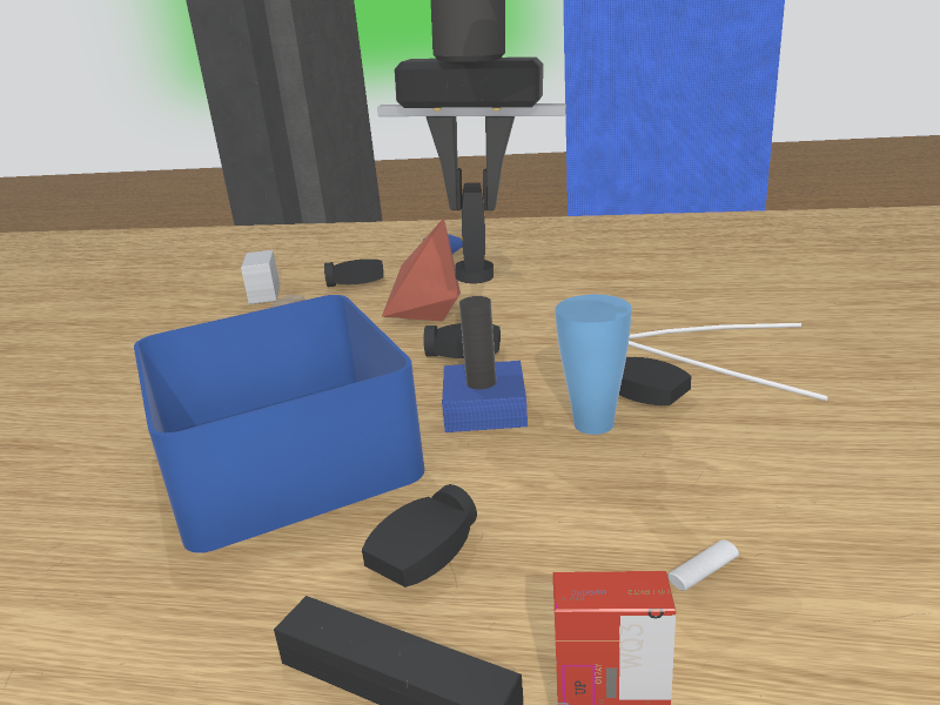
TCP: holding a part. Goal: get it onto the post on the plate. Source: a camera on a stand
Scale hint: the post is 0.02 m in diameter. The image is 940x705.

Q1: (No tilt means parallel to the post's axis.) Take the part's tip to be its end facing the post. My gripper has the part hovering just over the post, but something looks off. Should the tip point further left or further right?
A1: Further right.

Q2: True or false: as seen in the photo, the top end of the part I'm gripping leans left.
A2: False

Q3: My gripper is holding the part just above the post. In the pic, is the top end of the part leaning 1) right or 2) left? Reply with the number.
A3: 1

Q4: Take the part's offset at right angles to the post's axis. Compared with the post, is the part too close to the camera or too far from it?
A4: Too far

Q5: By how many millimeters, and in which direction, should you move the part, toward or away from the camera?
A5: 15.0 mm toward the camera

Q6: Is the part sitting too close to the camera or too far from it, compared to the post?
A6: Too far
